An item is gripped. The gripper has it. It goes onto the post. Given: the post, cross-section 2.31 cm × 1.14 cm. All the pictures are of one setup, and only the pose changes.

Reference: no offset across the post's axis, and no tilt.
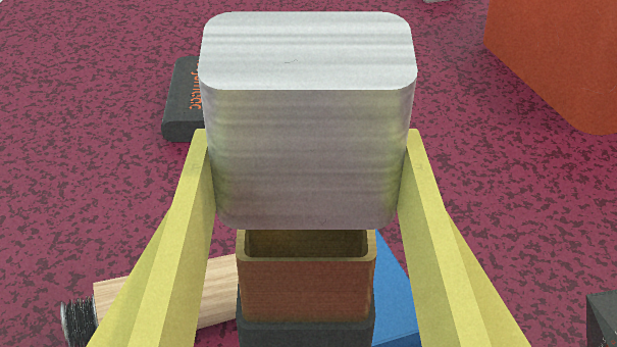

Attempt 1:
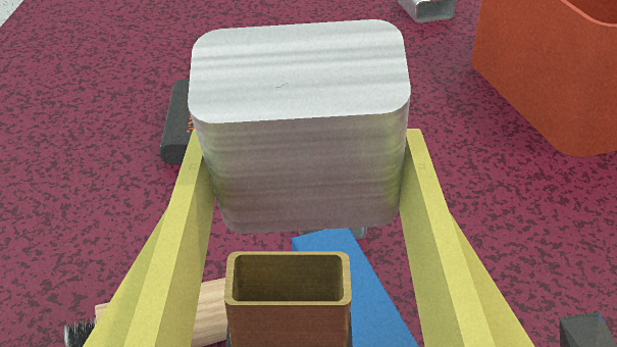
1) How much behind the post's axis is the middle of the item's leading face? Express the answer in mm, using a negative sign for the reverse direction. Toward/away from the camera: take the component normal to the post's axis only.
-1.0

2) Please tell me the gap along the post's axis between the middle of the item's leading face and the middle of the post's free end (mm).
27.6 mm

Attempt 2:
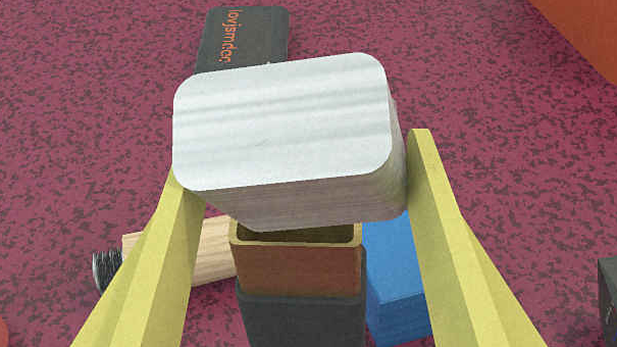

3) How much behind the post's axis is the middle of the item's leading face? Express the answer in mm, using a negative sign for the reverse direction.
-1.7

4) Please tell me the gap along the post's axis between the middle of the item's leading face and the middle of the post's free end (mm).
13.8 mm
